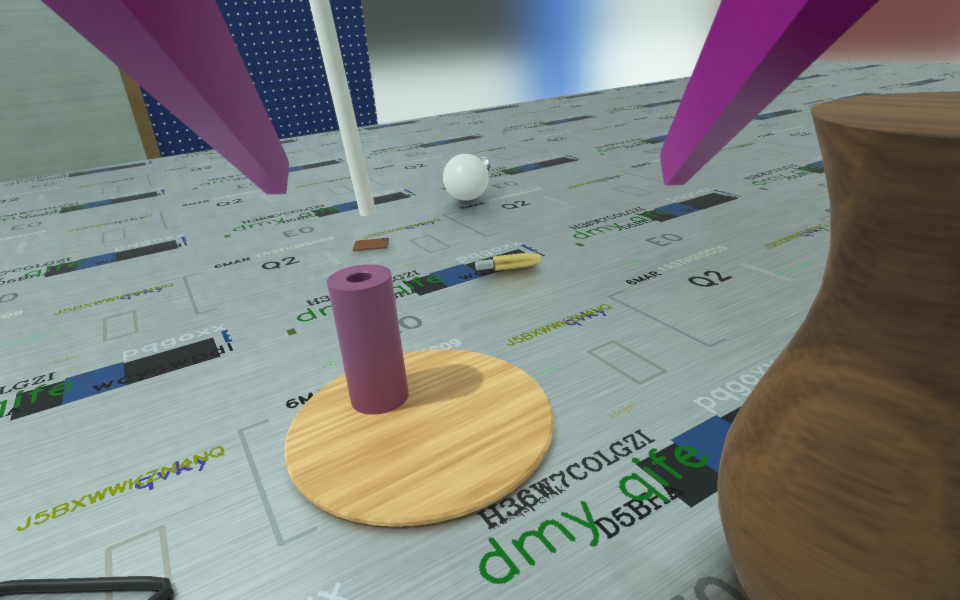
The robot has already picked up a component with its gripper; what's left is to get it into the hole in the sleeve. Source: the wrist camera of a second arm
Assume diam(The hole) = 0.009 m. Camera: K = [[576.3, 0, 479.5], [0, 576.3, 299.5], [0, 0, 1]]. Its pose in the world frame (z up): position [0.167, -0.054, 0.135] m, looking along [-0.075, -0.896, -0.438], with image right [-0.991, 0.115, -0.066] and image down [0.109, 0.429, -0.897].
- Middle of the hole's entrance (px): (359, 276)
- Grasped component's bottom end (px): (368, 213)
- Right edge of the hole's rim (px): (371, 274)
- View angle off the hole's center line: 68 degrees
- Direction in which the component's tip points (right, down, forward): [0.13, 0.87, 0.47]
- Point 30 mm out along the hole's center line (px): (345, 194)
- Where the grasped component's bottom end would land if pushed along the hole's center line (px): (371, 235)
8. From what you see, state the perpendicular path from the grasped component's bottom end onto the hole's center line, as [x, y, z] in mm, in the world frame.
[2.0, 44.1, 0.0]
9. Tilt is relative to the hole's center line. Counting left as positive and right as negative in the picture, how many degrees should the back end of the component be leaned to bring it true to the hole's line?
-4°
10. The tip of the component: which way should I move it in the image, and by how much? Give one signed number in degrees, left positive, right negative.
4°
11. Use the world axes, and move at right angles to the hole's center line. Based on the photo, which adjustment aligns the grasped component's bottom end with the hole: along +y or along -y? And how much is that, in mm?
+y, 44.1 mm
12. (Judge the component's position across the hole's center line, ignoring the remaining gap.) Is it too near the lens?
No
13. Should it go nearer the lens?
Yes
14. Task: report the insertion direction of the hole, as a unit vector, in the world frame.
[0.00, 0.00, -1.00]
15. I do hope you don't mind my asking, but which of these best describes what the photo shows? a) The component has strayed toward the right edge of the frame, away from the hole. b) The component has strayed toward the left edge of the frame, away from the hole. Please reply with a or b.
a
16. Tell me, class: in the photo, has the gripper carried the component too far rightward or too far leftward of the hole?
It has carried it too far rightward.
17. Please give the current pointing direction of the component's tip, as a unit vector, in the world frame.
[-0.07, -0.03, -1.00]
